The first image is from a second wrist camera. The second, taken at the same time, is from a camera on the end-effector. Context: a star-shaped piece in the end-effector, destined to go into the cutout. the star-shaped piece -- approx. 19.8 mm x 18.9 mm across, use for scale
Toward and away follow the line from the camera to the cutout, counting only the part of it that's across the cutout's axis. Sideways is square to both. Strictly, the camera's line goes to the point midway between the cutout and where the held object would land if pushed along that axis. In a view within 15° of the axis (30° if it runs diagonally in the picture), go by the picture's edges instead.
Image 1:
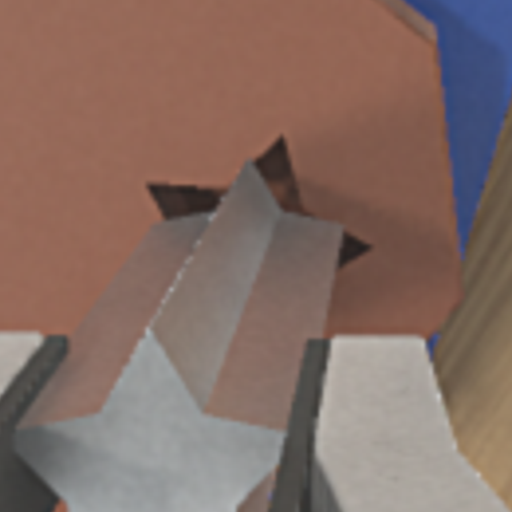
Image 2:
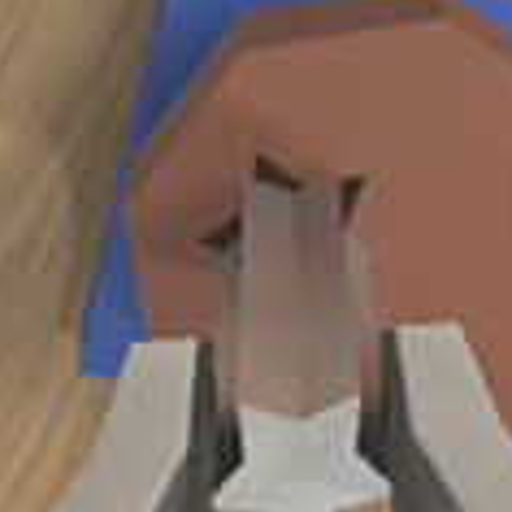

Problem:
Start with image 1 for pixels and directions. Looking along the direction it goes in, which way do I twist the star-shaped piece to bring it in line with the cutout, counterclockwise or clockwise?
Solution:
Twist it 16° clockwise.
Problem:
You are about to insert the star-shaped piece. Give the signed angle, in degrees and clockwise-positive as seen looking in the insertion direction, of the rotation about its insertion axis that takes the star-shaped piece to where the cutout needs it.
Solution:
+16°
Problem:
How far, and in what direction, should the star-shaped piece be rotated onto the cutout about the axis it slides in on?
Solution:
16 degrees clockwise
